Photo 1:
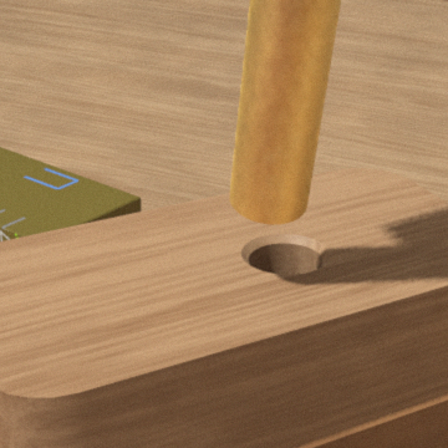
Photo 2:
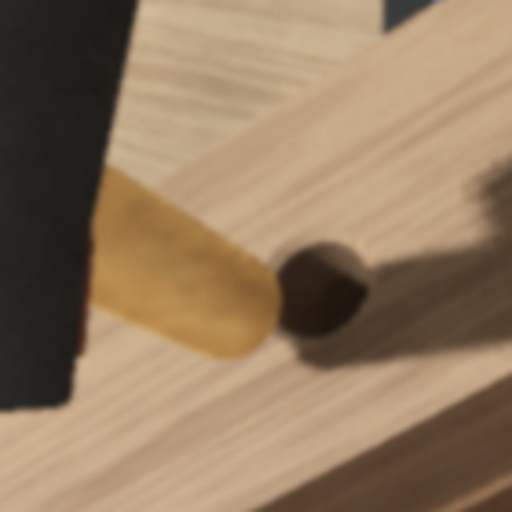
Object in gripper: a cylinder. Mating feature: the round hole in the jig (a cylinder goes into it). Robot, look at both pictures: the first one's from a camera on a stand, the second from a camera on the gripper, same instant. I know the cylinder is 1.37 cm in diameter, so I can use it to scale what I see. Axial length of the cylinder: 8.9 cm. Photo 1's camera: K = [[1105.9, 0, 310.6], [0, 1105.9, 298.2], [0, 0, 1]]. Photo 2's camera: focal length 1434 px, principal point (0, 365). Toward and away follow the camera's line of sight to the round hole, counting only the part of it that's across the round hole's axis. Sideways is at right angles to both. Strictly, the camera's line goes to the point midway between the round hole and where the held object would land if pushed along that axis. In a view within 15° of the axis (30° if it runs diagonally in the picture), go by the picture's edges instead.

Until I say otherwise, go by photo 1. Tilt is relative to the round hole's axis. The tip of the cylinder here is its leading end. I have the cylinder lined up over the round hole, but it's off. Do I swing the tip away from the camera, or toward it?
Toward the camera.
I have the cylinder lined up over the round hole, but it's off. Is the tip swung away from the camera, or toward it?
Away from the camera.
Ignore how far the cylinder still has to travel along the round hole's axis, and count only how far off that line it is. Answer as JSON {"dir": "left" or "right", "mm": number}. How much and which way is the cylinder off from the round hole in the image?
{"dir": "left", "mm": 3}
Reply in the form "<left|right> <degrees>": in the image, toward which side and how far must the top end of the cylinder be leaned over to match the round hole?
left 5
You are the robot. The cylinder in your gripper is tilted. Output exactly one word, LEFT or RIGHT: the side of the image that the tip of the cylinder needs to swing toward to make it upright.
RIGHT
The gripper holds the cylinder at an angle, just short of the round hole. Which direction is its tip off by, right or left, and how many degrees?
Left, 5 degrees
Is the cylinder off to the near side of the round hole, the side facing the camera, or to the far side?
near
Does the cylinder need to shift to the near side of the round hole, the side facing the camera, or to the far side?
far
